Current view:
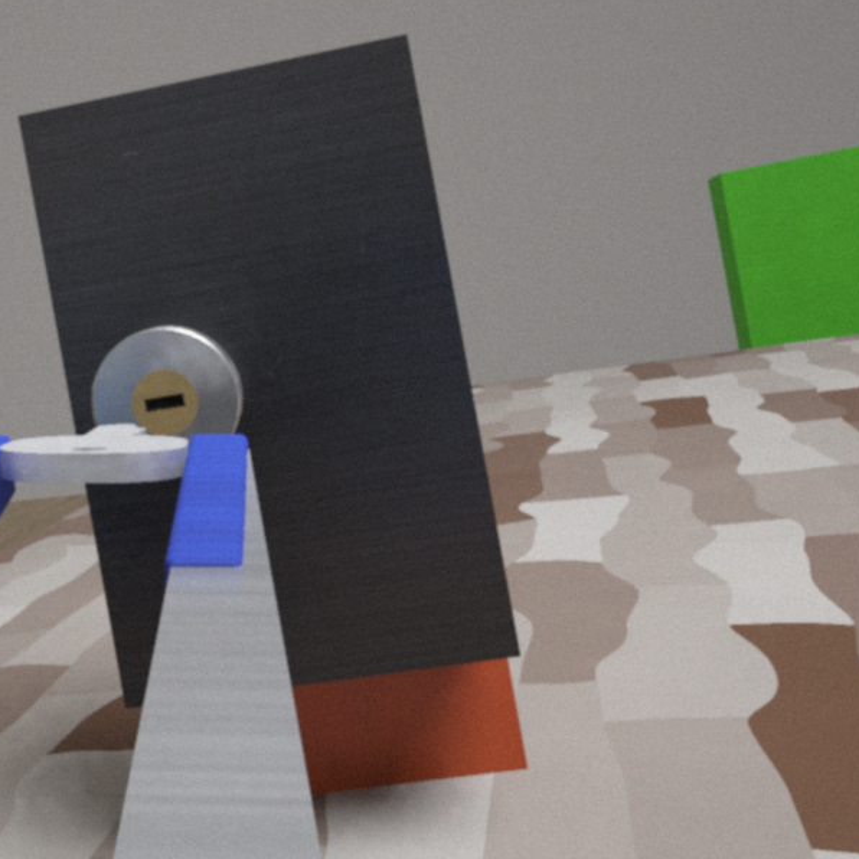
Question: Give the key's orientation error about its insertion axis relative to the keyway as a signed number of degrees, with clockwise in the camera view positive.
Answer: 10°
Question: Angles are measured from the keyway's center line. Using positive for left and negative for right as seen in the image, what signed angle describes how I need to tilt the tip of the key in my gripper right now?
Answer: -5°
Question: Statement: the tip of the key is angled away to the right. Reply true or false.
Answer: false
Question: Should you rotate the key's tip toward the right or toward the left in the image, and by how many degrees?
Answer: Toward the right, 5°
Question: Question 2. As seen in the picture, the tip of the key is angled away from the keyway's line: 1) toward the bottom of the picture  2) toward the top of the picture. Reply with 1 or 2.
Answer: 1
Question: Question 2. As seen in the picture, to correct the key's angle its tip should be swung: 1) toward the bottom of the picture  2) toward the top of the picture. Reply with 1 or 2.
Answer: 2
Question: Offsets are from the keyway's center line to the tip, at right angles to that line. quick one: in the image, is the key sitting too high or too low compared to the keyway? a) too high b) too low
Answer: a
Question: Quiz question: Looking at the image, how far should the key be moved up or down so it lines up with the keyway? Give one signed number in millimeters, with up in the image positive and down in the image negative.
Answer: -0.8 mm
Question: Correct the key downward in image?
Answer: Yes
